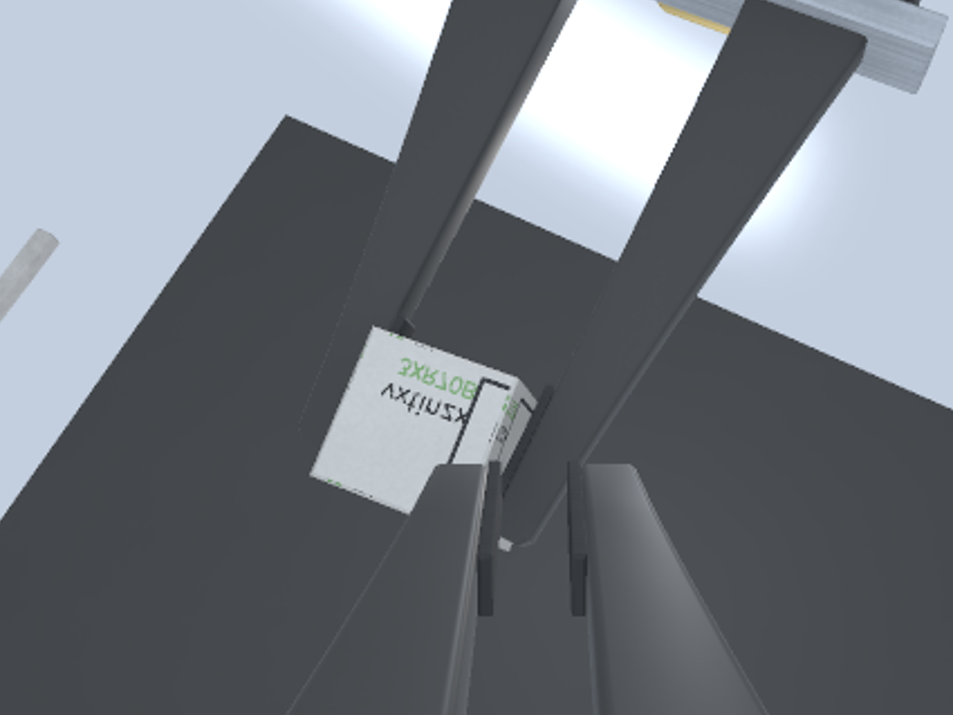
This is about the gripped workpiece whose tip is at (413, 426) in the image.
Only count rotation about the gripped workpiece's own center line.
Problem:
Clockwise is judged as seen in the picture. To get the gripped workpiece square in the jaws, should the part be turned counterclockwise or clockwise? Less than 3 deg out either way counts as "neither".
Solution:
Clockwise
